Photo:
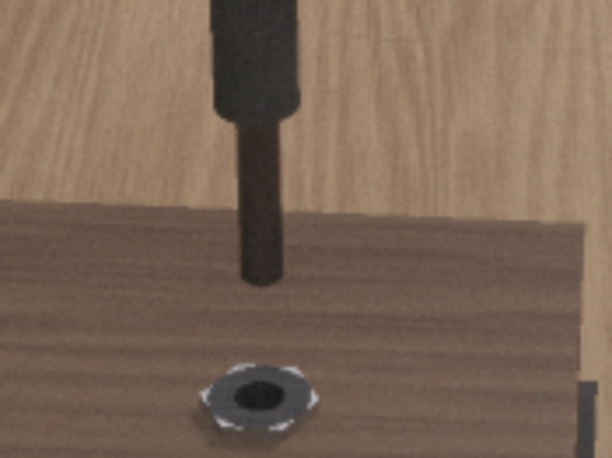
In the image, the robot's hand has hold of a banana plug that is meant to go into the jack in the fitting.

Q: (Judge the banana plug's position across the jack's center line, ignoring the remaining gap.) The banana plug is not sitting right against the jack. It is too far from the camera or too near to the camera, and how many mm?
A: Too far from the camera, by 3.3 mm.
